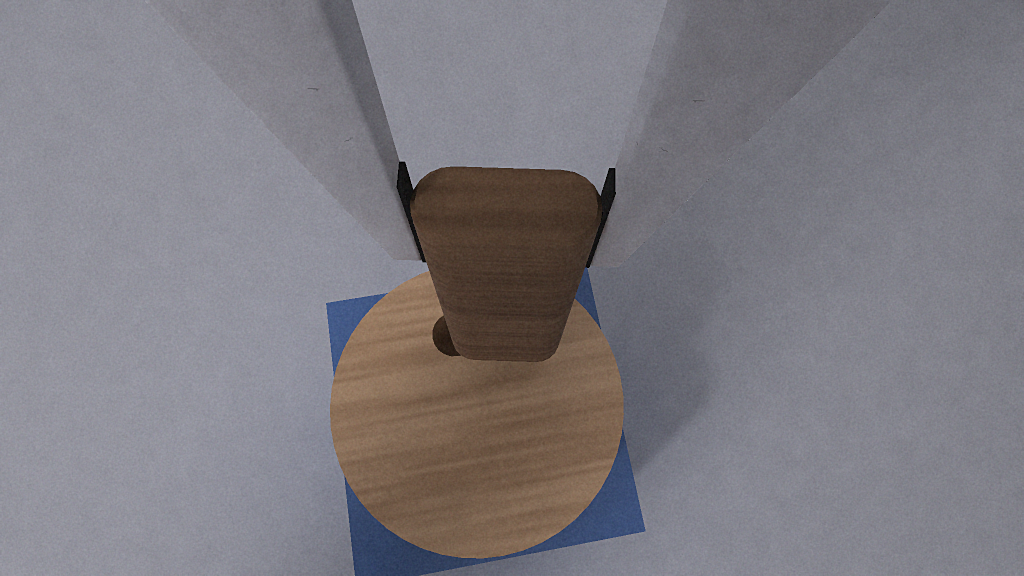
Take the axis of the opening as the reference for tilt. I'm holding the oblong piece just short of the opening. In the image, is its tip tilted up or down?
Down
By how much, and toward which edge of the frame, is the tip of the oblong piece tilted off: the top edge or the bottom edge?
2° toward the bottom edge
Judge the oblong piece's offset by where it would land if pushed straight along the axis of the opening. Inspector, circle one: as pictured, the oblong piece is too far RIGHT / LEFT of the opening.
Right
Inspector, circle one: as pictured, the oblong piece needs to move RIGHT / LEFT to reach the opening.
Left
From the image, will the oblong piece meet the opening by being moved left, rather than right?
Yes
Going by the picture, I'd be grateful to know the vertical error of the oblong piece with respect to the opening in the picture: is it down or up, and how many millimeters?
Down, 4.8 mm
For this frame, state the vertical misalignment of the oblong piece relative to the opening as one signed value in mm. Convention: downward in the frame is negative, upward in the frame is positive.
-4.8 mm
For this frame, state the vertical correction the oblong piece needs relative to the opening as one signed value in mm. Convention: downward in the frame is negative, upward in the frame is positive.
+4.8 mm
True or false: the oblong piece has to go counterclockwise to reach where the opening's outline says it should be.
True.
